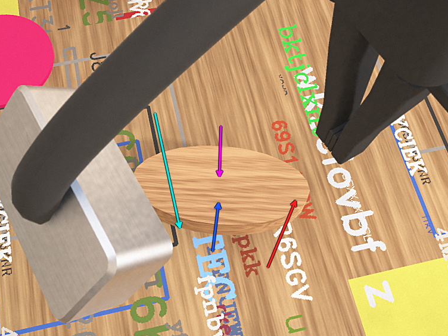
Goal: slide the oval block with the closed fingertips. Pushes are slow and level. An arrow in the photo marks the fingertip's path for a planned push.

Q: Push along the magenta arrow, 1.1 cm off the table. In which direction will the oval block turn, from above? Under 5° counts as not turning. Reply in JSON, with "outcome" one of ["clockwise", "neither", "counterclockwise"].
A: {"outcome": "neither"}
